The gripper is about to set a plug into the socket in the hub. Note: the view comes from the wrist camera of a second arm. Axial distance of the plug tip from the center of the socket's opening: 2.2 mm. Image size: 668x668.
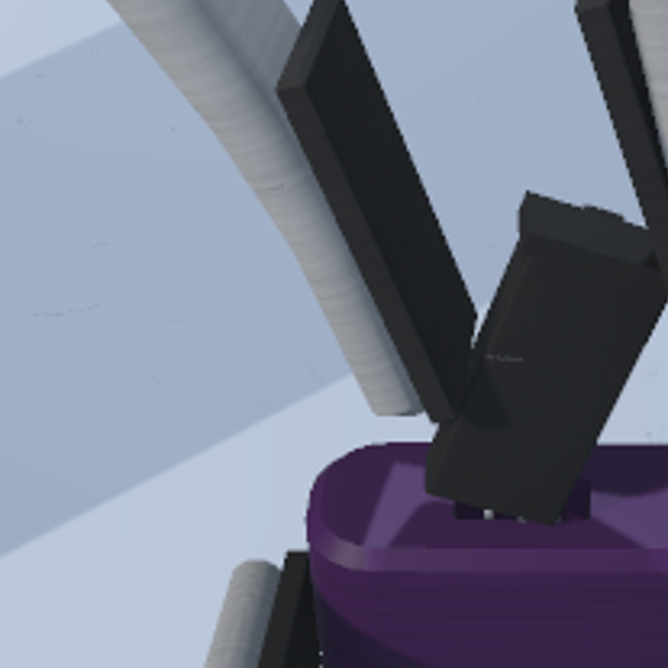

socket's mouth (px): [522, 498]
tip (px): [489, 491]
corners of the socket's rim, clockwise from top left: [454, 477], [590, 478], [591, 520], [451, 520]
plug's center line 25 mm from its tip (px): [594, 265]
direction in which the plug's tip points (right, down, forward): [-0.36, 0.74, 0.57]
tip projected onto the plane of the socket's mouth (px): [489, 510]
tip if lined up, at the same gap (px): [521, 480]
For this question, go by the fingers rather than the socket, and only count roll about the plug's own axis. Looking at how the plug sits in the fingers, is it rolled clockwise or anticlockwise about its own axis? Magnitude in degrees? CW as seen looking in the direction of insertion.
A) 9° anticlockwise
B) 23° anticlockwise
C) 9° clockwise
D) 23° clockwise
A
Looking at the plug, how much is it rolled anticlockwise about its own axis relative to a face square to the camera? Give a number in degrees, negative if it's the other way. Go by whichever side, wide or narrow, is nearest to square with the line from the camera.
16
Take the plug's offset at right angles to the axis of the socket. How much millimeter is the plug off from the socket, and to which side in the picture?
2.9 mm to the left
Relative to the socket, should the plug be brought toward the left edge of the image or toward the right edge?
It should be brought toward the right edge.
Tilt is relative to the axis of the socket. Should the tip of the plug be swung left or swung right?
It should be swung right.
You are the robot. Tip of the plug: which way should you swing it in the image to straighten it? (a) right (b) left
a
